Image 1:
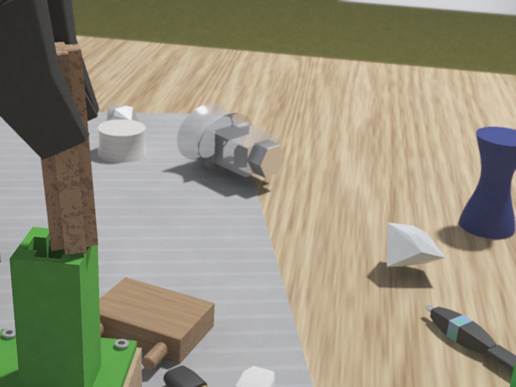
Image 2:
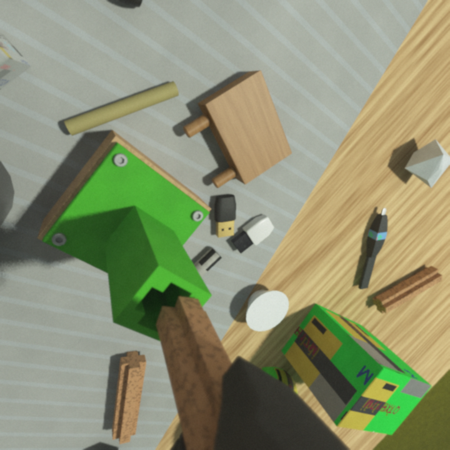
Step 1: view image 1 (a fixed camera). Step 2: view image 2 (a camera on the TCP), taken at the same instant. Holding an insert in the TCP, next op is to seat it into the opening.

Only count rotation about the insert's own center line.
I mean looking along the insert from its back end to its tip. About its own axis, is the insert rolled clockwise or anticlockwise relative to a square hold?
Anticlockwise
